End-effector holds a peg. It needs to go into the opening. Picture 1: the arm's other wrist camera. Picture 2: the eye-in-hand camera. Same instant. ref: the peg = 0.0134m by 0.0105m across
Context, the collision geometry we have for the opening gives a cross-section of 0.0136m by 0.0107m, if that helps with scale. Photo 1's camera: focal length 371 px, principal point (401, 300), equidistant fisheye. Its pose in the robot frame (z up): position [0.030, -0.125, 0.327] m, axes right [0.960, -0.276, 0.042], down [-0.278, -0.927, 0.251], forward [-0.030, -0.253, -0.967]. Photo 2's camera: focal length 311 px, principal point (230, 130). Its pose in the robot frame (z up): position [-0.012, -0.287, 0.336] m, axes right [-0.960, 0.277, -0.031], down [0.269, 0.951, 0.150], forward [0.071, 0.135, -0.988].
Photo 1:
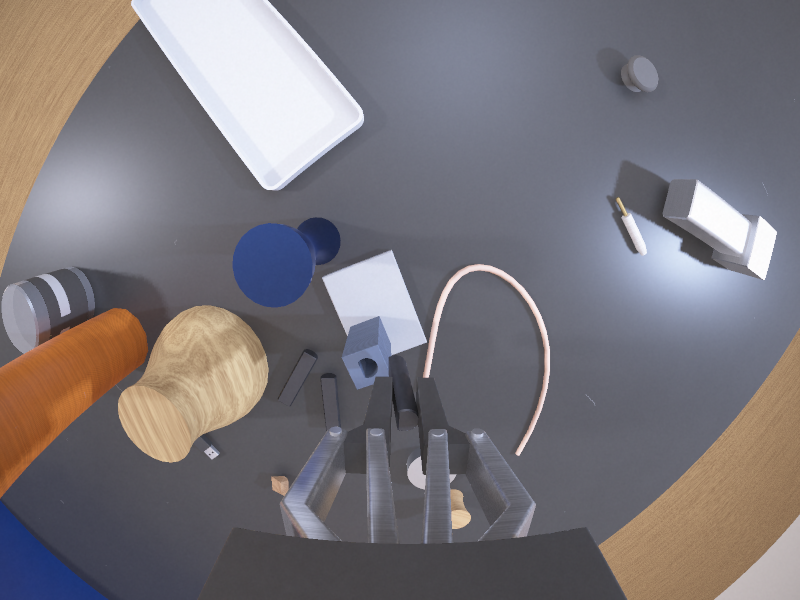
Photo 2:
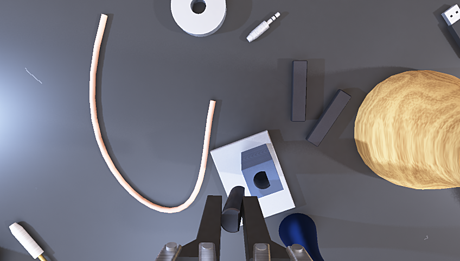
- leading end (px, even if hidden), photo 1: (394, 364)
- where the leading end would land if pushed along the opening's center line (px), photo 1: (394, 357)
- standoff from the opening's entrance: 11.0 mm
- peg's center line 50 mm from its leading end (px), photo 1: (404, 416)
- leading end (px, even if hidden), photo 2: (239, 194)
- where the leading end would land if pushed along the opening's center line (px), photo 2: (239, 189)
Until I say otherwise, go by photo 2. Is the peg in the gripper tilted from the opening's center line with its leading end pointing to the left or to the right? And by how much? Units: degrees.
right, 3 degrees
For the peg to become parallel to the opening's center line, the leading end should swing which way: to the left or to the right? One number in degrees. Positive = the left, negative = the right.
+3
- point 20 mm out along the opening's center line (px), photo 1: (365, 382)
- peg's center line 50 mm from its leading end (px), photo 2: (232, 218)
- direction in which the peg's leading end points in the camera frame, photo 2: [0.10, -0.05, 0.99]
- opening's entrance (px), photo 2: (262, 180)
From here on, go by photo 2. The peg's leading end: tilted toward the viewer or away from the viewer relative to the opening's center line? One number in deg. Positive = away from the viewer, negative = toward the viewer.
+6
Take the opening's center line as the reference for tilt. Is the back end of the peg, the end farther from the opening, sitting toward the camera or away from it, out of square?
Toward the camera
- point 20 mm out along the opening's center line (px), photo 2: (264, 189)
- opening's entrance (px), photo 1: (367, 368)
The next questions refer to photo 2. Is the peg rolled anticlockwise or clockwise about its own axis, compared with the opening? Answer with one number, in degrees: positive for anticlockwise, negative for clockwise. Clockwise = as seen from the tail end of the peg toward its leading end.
-22
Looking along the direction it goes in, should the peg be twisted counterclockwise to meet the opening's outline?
Yes.
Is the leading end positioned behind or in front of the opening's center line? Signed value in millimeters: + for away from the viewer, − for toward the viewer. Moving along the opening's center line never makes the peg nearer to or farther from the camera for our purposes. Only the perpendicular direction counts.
+5.2
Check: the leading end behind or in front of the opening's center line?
behind
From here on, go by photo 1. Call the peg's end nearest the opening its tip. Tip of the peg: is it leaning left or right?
Left.
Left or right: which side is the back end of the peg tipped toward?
Right
